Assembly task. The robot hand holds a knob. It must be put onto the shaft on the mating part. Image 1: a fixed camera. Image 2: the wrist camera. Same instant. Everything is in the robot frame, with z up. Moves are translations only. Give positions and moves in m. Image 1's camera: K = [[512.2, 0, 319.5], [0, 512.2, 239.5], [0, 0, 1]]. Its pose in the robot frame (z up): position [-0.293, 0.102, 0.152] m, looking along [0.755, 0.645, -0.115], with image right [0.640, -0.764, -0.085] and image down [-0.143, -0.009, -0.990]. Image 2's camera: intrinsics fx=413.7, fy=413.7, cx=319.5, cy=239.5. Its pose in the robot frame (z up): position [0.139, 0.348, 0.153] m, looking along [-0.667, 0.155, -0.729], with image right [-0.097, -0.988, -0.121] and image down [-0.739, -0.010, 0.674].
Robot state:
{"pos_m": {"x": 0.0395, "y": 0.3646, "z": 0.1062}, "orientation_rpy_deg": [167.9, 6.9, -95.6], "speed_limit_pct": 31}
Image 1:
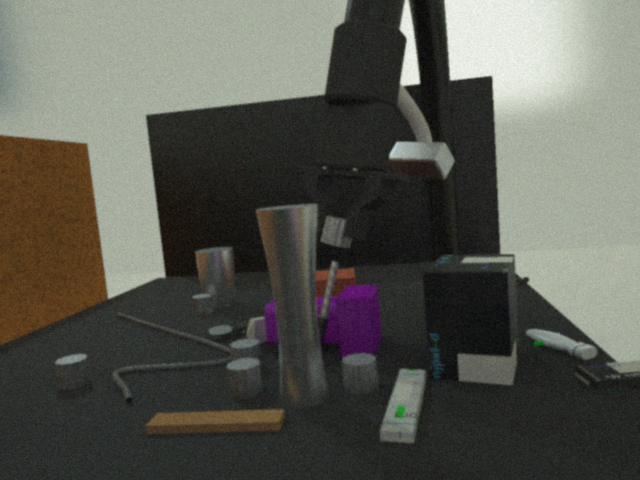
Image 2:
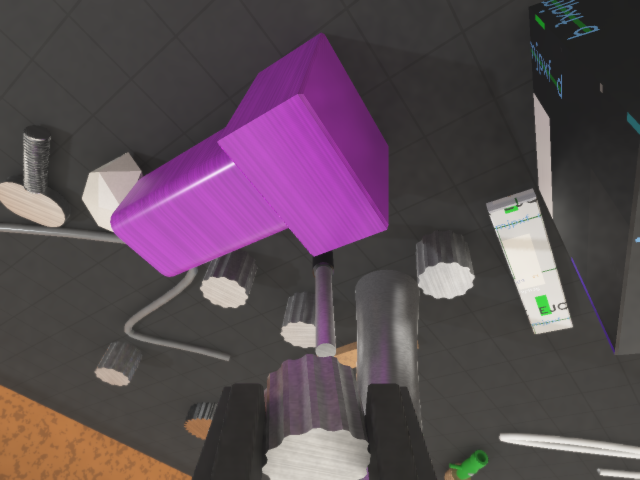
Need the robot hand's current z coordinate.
0.1062

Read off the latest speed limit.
31%

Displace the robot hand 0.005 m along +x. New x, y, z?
{"x": 0.0445, "y": 0.3646, "z": 0.1062}
